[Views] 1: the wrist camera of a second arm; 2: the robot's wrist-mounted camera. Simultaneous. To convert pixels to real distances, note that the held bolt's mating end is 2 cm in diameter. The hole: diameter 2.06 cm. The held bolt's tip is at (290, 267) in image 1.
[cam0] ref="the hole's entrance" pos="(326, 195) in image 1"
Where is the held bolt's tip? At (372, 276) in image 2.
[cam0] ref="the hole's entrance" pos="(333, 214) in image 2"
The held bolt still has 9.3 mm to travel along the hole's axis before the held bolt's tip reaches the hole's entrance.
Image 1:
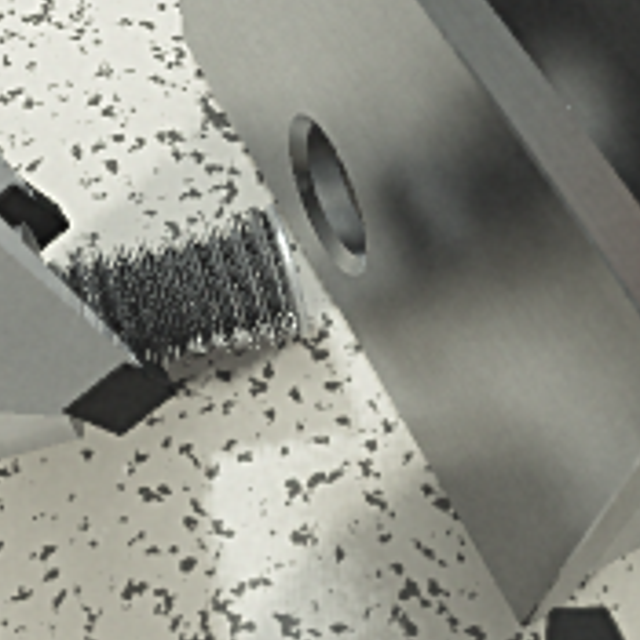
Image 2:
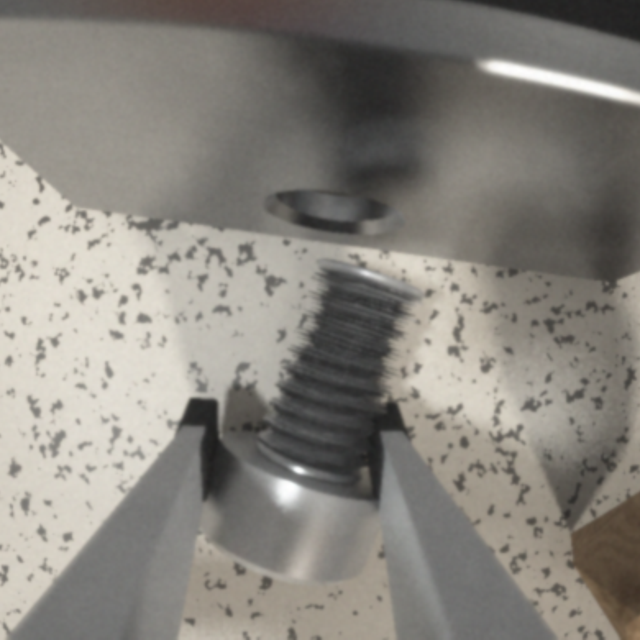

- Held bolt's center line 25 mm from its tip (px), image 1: (116, 314)
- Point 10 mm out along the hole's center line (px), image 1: (262, 219)
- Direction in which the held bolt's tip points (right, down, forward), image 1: [0.96, -0.26, 0.07]
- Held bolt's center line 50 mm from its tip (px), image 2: (278, 544)
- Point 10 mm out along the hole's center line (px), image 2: (325, 271)
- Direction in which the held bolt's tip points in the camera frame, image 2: [0.32, -0.94, 0.11]
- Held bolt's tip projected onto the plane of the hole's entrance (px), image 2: (378, 223)
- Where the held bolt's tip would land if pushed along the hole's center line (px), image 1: (350, 245)
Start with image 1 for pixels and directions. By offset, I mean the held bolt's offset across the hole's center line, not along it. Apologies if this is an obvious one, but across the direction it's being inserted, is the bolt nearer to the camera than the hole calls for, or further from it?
nearer
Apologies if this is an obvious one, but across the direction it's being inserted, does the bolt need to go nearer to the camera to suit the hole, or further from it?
further
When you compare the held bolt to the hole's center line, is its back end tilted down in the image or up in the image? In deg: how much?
Up, 6°
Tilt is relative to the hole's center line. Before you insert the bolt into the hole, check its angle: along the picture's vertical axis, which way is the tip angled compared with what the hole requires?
Down
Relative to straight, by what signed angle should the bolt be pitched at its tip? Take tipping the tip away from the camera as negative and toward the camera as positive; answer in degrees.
-11°
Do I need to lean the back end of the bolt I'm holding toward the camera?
Yes.
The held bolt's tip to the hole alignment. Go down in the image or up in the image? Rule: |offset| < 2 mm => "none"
Up
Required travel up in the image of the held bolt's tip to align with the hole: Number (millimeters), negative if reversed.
7.8
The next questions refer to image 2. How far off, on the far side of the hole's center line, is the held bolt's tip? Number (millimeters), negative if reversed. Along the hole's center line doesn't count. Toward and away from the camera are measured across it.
2.4
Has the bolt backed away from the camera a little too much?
Yes
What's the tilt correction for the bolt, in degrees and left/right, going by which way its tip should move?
11° left
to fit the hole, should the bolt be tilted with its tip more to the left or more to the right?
left
